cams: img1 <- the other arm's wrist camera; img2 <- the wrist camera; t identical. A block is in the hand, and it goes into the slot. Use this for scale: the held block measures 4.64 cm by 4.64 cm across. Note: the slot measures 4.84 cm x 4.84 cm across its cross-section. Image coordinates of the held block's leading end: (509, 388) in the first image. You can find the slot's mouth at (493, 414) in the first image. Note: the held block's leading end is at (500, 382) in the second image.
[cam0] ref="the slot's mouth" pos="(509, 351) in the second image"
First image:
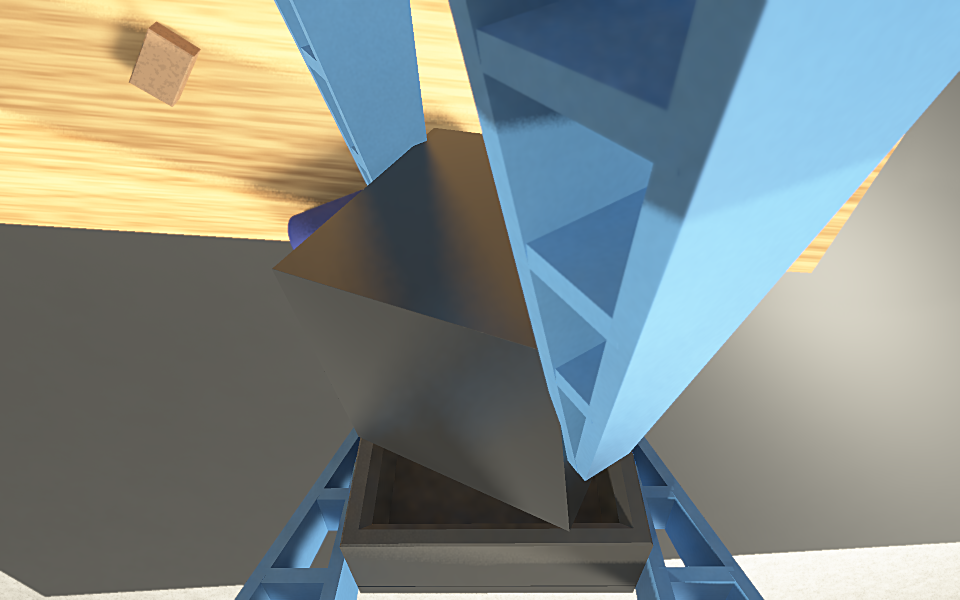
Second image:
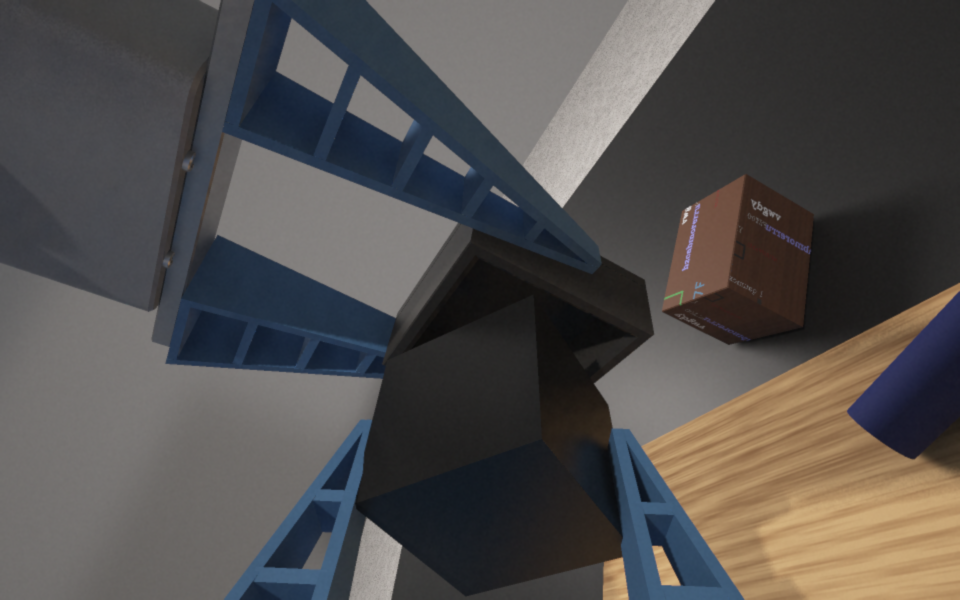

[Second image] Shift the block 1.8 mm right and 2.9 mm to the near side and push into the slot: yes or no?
No. Swing the block's tail end 3° left and 6° to the far side, pivoting on its leading end. Roll it 29° counterclockwise, as seen from its tail end. Then make that move, and slide it straight in.

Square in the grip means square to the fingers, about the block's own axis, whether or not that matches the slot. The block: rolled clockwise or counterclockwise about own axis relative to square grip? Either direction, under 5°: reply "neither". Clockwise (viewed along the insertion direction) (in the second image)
counterclockwise
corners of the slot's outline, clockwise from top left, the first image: (398, 337), (587, 335), (621, 518), (370, 519)
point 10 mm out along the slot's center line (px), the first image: (493, 386)
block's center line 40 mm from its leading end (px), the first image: (482, 237)
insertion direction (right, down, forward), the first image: [0.02, 0.73, 0.68]
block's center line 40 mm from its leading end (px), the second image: (498, 508)
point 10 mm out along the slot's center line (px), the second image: (507, 377)
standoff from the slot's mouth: 9.8 mm
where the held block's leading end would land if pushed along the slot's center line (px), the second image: (502, 357)
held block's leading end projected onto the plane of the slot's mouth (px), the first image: (508, 415)

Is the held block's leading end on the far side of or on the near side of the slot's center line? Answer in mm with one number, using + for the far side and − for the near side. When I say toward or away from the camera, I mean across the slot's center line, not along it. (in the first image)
-0.2

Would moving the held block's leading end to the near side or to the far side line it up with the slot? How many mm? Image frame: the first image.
far side, 0.2 mm
